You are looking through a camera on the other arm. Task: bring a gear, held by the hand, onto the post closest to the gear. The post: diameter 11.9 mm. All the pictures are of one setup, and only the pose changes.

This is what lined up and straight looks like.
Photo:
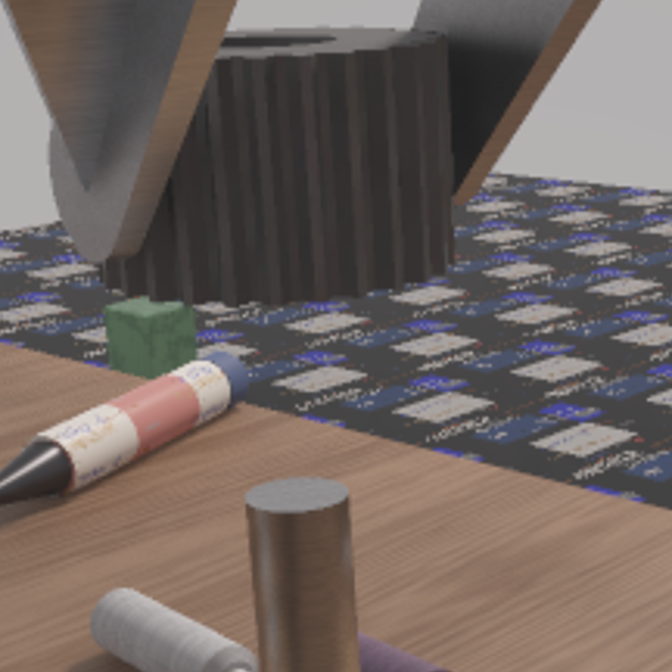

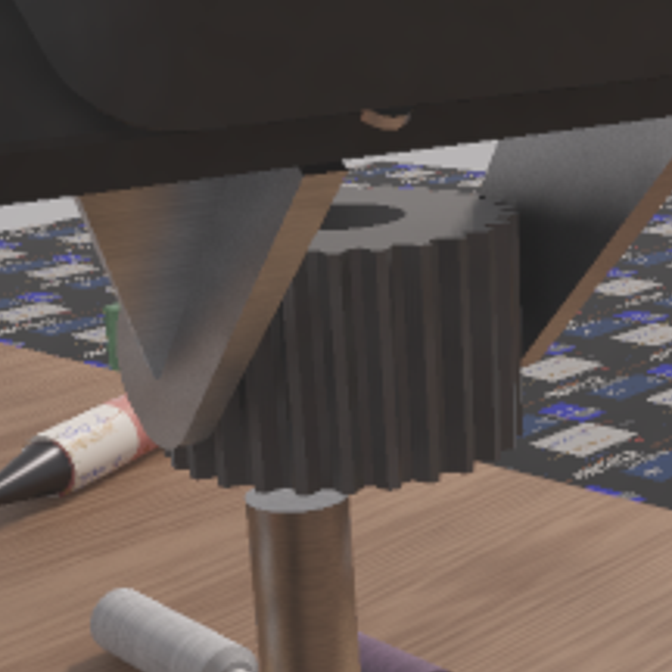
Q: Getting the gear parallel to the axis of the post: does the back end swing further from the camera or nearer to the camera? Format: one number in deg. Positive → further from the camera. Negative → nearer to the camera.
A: 0
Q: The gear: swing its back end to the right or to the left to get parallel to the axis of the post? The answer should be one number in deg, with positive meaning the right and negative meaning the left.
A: 0

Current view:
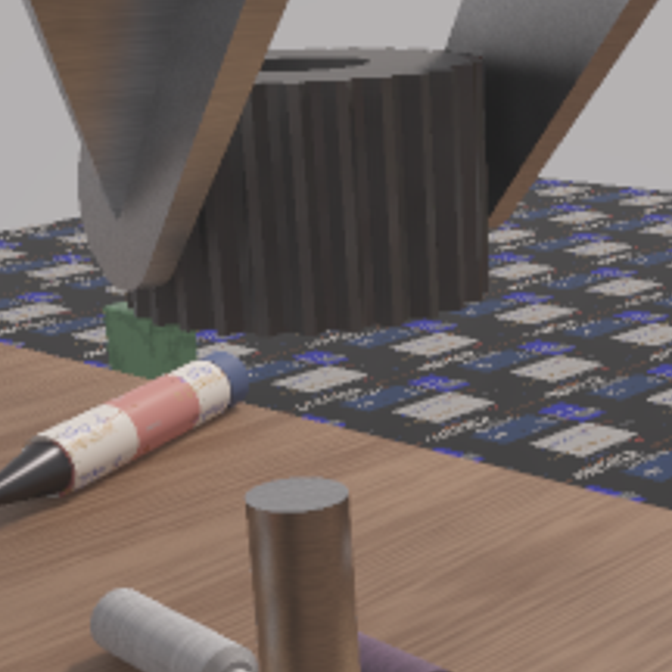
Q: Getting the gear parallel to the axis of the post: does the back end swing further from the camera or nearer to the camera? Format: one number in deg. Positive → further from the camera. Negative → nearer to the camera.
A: 0
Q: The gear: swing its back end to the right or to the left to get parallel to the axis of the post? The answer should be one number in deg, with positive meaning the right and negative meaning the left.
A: 0

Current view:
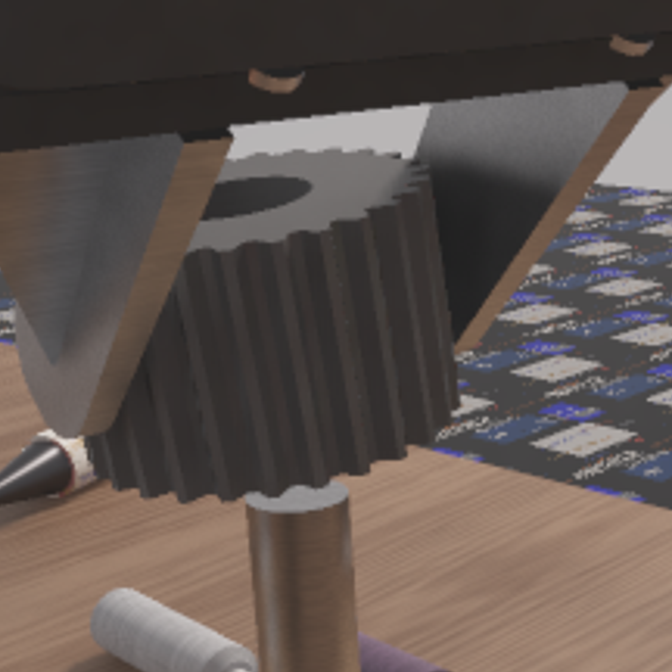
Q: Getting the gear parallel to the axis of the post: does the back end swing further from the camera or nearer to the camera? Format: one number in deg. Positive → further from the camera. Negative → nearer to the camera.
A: 4
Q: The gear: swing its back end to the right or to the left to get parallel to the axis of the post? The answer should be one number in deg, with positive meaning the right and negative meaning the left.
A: 6

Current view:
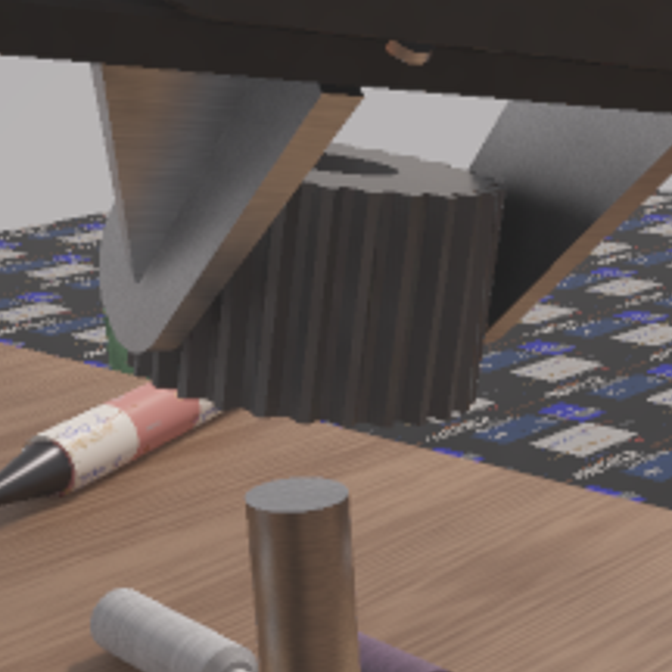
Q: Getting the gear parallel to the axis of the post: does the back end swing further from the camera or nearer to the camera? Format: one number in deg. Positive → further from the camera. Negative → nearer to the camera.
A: -1
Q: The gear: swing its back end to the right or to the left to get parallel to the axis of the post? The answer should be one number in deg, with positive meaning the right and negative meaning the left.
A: -10

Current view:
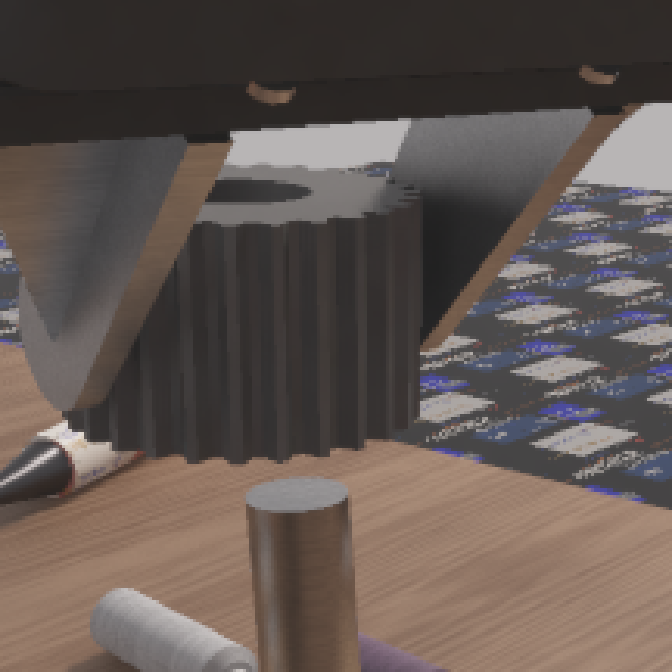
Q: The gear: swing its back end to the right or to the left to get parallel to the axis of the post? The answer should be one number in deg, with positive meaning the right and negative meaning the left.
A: -3

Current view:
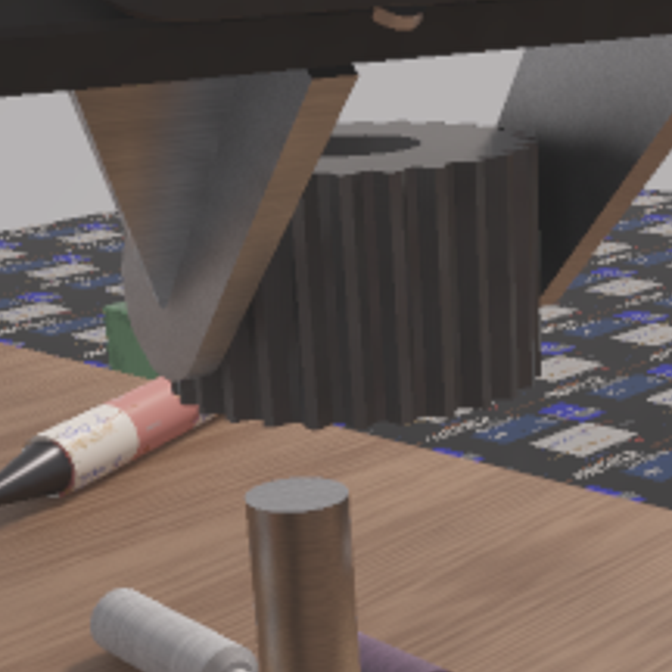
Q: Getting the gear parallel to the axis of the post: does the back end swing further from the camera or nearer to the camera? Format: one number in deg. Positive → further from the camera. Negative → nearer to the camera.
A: 0
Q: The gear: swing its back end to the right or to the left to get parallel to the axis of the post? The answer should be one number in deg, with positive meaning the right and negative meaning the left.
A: 0

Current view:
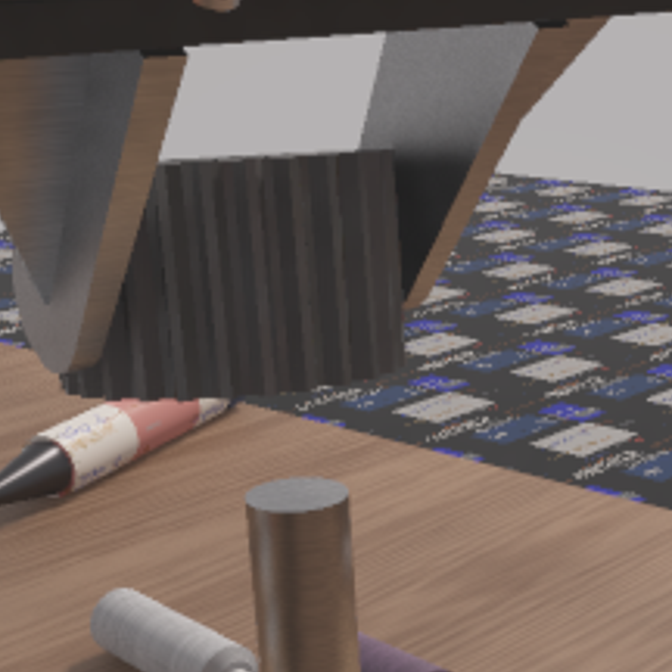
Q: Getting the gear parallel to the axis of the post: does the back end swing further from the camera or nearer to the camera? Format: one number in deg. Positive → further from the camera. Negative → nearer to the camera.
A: -7
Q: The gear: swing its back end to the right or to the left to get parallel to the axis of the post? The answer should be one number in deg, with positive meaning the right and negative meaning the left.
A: 0
